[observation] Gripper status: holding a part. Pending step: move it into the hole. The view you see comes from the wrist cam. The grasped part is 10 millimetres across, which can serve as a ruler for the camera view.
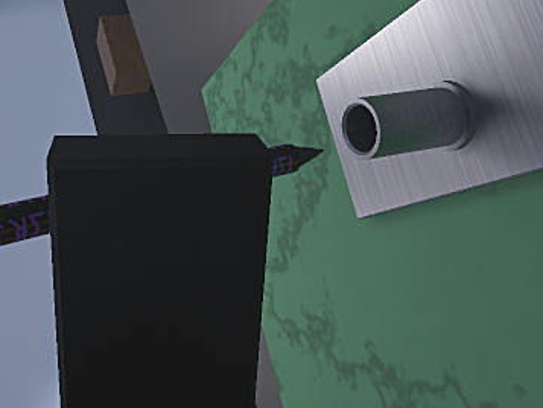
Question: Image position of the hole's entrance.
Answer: (358, 129)
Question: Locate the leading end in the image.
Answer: (323, 150)
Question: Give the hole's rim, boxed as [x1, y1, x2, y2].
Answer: [343, 105, 374, 152]
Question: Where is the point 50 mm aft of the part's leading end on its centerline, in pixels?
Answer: (210, 176)
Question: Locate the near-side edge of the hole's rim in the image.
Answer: (374, 126)
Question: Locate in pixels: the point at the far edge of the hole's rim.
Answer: (343, 131)
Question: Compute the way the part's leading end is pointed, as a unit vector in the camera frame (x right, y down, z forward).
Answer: [0.85, -0.16, 0.50]
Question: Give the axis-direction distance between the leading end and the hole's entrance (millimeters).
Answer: 7 mm
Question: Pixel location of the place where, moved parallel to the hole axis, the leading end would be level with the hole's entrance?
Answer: (339, 147)
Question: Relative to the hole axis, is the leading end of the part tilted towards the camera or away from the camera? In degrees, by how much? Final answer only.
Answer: Away, 13°
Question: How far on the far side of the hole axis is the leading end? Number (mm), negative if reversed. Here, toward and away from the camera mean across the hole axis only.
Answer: 12
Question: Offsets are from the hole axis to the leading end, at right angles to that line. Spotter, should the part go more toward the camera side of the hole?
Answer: Yes
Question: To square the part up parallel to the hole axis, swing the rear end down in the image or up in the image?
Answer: Up
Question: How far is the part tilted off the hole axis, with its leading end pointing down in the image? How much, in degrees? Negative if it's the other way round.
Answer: -3
